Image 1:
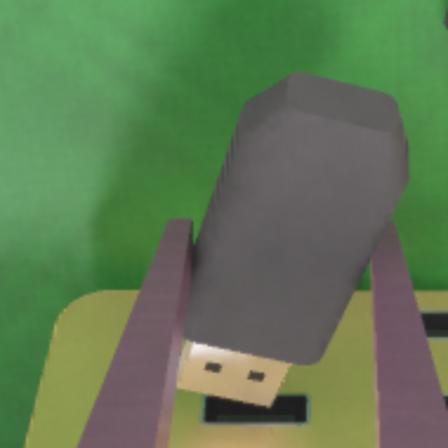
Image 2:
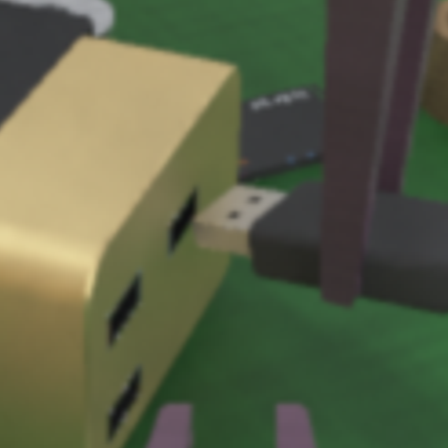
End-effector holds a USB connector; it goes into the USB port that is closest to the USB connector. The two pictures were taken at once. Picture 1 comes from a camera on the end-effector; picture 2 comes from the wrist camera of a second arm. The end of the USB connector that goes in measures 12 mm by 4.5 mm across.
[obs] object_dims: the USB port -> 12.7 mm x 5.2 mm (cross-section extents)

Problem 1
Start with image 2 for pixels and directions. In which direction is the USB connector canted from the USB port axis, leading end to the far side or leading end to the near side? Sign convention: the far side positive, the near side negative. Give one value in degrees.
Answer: 21

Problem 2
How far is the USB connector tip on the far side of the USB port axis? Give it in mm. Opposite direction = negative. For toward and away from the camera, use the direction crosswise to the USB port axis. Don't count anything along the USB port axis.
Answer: 3.1

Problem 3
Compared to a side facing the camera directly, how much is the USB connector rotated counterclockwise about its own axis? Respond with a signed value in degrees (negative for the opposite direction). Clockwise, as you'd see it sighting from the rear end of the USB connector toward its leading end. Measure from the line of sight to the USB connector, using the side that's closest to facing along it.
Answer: 33
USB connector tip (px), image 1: (225, 383)
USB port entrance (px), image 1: (255, 409)
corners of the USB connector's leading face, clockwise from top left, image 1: (179, 359), (273, 378), (271, 408), (175, 388)
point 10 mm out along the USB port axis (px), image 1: (253, 346)
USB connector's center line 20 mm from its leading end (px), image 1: (267, 283)
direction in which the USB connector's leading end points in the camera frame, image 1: [-0.29, 0.66, 0.70]
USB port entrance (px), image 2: (182, 221)
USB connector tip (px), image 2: (216, 215)
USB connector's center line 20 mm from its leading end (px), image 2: (326, 235)
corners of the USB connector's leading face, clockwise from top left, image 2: (190, 219), (236, 184), (241, 210), (195, 246)
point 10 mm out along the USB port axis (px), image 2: (246, 234)
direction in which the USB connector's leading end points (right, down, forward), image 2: [-0.83, -0.19, 0.53]
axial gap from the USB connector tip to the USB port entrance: 4.0 mm
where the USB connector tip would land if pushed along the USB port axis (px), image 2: (190, 209)
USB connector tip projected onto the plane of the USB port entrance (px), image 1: (226, 408)
